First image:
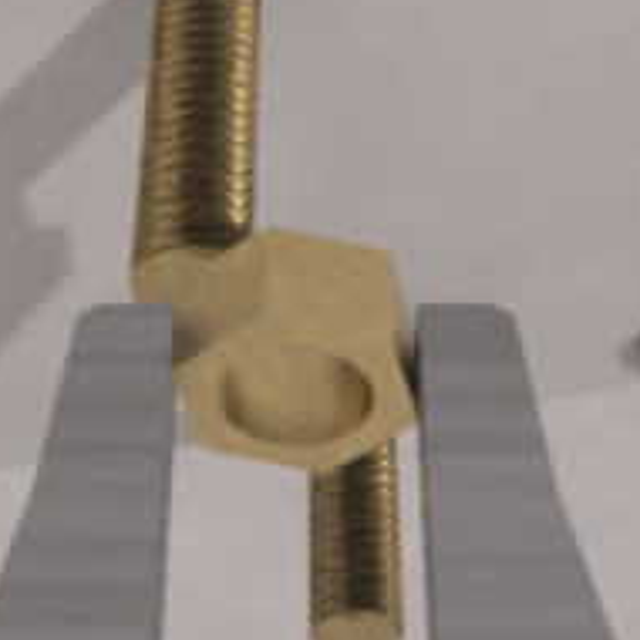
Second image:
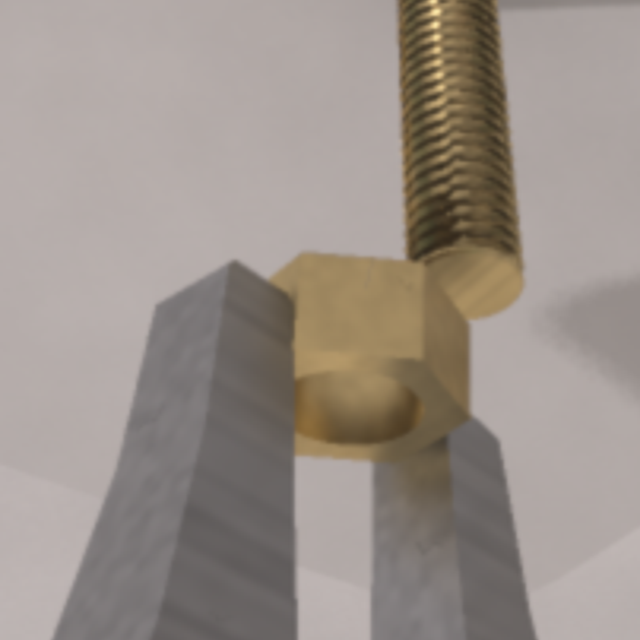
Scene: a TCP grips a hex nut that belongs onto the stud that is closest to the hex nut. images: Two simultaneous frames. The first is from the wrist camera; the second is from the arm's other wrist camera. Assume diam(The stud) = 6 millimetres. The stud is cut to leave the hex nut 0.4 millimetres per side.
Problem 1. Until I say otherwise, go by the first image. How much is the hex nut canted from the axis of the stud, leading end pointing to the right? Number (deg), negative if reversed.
2
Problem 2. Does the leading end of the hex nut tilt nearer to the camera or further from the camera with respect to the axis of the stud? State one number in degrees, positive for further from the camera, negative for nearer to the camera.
5
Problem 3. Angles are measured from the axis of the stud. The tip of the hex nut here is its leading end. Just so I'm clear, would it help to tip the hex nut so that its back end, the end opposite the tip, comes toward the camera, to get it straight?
No
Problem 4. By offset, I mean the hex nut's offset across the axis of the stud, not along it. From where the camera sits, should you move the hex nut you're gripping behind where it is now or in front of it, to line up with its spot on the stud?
Behind
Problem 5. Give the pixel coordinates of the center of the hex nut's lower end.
(298, 302)
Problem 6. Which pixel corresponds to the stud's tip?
(190, 290)
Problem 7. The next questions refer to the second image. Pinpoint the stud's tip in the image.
(465, 287)
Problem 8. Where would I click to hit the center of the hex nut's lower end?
(353, 309)
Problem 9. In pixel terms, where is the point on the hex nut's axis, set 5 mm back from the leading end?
(348, 407)
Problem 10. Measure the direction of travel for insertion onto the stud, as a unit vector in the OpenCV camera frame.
[0.00, -0.65, 0.76]
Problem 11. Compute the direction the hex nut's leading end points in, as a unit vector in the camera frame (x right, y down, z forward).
[0.04, -0.70, 0.71]
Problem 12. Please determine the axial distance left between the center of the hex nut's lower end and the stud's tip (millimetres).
2.6
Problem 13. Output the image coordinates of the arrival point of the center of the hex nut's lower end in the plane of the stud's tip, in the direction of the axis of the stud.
(353, 263)
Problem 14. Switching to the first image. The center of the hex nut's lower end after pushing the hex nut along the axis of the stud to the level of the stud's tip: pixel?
(298, 253)
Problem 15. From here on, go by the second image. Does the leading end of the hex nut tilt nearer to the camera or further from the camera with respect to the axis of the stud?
nearer
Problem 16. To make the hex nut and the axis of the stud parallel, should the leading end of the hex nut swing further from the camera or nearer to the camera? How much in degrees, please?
4 degrees further
